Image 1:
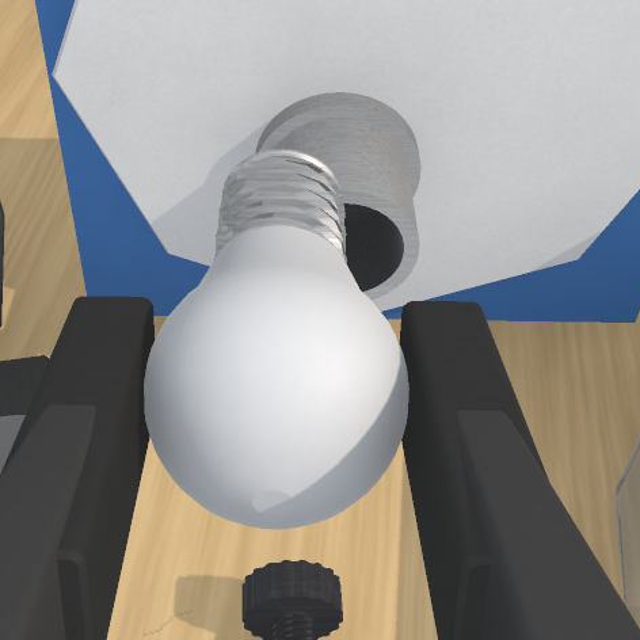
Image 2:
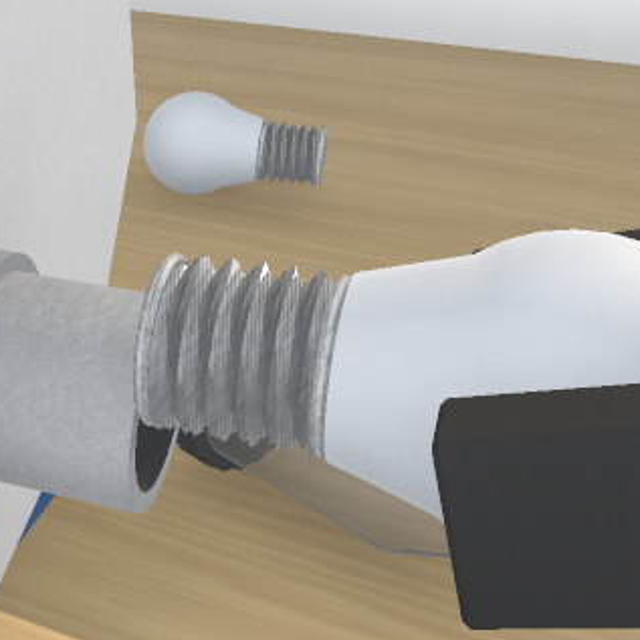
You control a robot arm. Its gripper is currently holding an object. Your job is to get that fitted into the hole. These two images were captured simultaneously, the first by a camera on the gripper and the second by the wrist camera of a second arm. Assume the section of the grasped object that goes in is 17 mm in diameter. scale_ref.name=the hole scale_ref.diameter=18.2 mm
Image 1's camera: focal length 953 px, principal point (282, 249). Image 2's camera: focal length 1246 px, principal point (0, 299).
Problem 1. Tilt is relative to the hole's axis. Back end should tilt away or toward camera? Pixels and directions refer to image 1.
away
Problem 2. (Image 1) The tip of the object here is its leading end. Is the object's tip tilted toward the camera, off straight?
No.
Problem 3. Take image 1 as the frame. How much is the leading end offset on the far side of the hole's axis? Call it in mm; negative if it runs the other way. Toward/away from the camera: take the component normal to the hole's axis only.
-11.7
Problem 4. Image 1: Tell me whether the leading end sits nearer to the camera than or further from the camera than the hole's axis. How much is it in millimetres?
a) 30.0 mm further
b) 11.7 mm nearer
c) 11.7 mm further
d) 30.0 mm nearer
b
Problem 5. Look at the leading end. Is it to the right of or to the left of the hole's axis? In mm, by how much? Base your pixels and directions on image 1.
left, 8.2 mm
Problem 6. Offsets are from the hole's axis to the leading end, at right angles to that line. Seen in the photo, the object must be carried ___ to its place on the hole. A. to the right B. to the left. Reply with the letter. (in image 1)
A
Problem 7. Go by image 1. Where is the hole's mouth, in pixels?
(341, 251)
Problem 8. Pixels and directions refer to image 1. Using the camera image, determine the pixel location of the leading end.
(282, 196)
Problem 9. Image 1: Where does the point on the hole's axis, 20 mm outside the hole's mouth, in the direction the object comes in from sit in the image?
(347, 354)
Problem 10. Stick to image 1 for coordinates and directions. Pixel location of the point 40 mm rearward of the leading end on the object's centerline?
(275, 425)
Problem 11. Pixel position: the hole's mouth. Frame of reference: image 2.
(161, 406)
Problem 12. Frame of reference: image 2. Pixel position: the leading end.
(157, 338)
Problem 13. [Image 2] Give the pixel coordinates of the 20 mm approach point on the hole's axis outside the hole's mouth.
(359, 446)
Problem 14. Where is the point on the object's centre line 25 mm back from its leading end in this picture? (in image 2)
(437, 382)
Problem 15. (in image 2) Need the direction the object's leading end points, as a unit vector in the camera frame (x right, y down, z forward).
[-0.92, -0.14, 0.37]
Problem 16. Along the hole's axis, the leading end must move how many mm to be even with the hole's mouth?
1.3 mm
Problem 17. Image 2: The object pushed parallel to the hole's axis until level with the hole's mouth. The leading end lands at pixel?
(144, 336)
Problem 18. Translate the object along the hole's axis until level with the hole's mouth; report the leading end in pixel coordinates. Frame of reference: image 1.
(282, 190)
